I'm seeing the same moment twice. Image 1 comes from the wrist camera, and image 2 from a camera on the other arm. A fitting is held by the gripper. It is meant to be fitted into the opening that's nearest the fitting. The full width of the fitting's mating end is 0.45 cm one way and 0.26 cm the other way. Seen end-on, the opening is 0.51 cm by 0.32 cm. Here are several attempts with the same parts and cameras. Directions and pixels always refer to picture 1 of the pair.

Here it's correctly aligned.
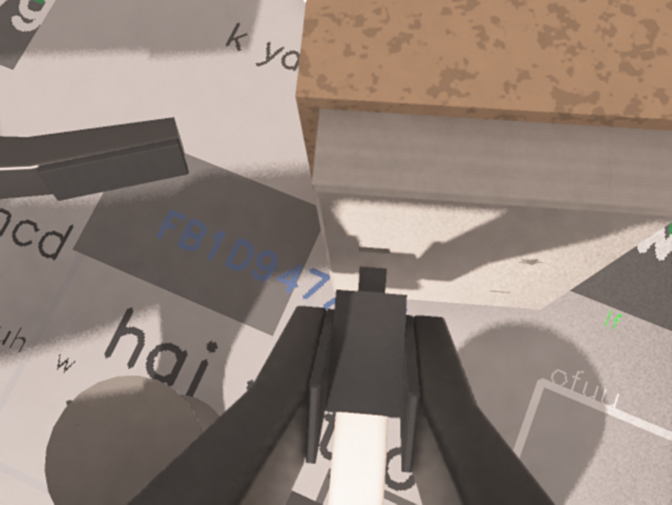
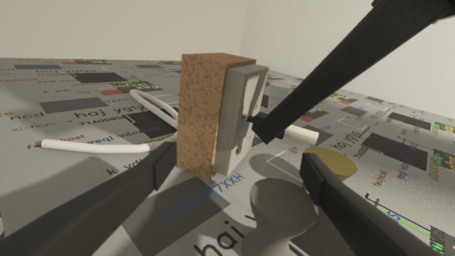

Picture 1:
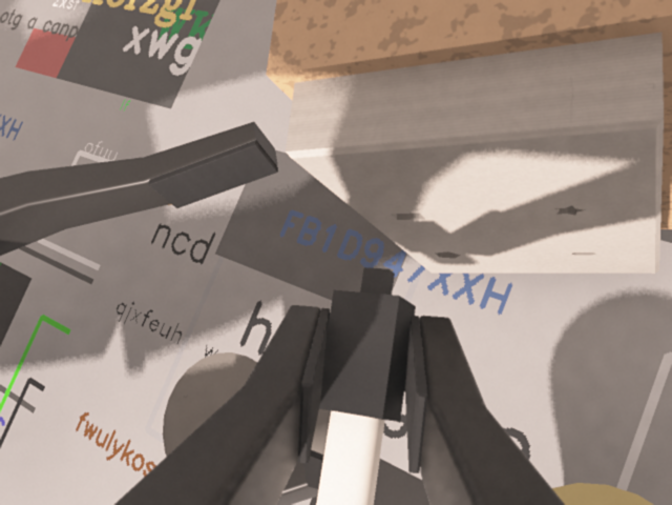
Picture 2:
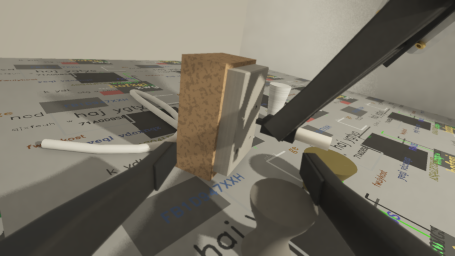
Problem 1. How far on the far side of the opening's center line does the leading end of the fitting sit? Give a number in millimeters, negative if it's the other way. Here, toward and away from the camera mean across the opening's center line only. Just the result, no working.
0
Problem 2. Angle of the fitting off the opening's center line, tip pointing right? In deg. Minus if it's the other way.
3.2
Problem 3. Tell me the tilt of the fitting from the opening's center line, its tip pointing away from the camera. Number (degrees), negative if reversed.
-1.3
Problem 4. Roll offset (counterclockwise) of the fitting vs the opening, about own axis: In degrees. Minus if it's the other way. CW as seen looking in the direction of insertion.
-1.1
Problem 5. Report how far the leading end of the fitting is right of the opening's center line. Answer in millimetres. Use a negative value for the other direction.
-4
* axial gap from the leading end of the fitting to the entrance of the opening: 10 mm

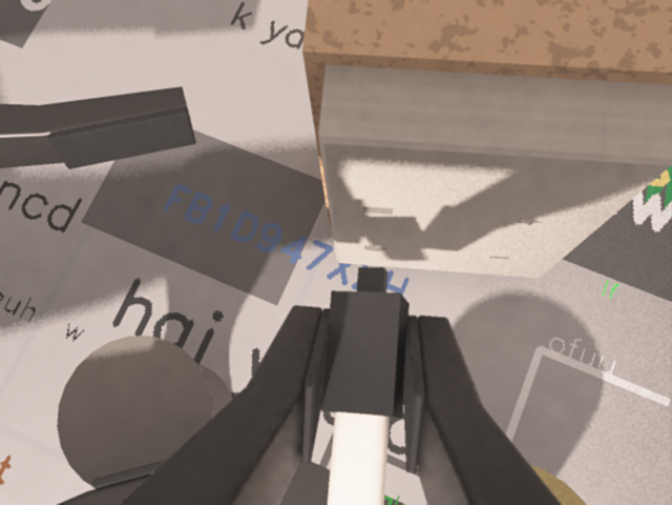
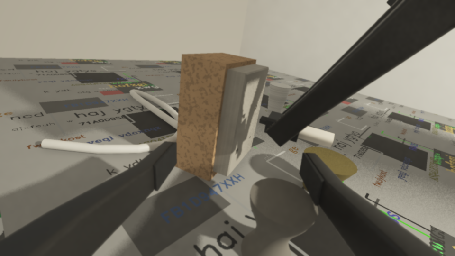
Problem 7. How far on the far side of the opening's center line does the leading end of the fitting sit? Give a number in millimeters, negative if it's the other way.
-2
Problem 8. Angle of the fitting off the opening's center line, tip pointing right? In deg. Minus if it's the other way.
0.0
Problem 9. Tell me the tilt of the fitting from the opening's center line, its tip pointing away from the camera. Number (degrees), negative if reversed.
0.0
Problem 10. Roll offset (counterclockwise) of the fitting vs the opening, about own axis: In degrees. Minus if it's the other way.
13.2
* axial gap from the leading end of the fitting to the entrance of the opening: 11 mm

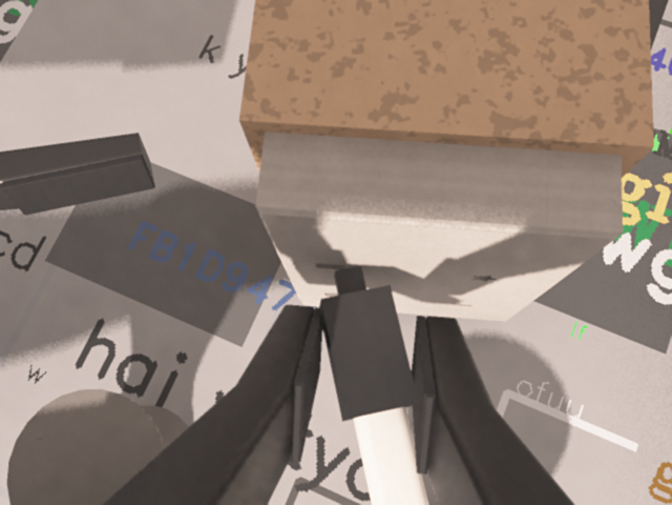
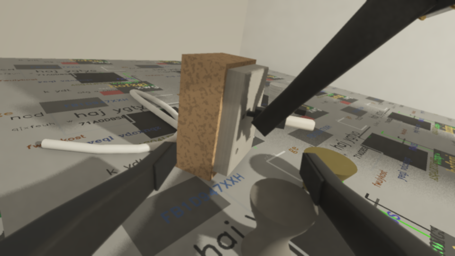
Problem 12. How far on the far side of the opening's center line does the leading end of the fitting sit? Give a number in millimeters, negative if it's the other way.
-2
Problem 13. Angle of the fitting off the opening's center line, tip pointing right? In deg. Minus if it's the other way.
-17.1
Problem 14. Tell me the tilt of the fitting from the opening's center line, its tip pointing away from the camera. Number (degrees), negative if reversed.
1.1
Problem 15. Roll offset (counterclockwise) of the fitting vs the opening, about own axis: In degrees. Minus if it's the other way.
-5.9
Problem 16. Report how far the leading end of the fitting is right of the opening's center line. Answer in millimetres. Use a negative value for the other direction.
3
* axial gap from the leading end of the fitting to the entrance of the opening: 1 mm
